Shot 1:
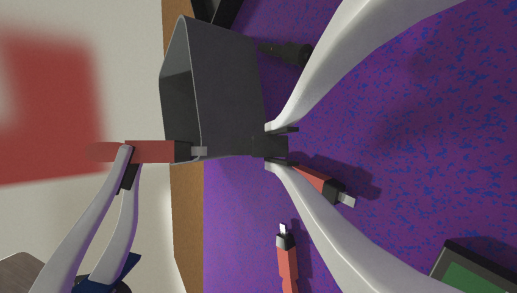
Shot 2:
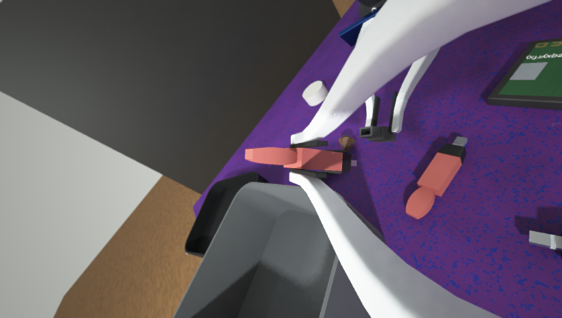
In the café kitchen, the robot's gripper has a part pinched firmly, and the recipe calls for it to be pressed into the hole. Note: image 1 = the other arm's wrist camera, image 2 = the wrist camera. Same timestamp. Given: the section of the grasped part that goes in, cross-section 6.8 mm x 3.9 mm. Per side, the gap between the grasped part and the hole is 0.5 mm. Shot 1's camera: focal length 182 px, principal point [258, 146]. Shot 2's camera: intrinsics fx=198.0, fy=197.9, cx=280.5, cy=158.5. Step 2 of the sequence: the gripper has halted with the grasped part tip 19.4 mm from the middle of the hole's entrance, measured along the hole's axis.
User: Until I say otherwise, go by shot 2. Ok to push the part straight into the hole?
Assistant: Not yet. Tilt the part's back end 2° down in the image, pivoting on its tip. Turn it 3° counterclockwise, as seen from its back end. Move the part 24.3 mm up in the image and 5.9 mm away from the camera. Then push it straight in.
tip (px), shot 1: [207, 150]
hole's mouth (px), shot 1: [231, 147]
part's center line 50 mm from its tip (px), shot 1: [136, 151]
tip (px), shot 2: [352, 163]
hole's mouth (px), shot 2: [365, 131]
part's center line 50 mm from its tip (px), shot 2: [298, 158]
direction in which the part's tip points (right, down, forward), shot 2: [0.82, 0.07, 0.57]
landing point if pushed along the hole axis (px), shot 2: [368, 163]
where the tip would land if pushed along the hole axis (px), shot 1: [233, 150]
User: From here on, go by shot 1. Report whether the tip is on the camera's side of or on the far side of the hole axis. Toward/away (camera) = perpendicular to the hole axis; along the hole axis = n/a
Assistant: far side
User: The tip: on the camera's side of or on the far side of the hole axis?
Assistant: far side
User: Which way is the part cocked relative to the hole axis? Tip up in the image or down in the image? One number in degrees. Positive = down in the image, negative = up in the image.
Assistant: 0
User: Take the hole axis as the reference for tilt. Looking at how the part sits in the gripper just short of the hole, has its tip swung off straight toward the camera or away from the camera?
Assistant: Its tip has swung 2° away from the camera.
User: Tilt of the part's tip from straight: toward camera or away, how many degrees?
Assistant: Away, 2°
